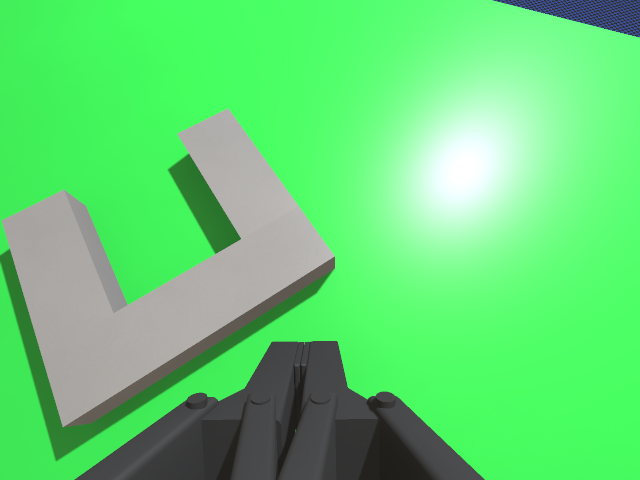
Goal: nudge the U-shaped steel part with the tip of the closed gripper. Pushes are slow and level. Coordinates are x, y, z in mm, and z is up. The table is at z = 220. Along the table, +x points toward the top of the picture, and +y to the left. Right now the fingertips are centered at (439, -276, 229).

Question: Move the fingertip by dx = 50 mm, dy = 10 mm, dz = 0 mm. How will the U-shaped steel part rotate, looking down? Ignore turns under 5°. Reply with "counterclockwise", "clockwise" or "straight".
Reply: counterclockwise
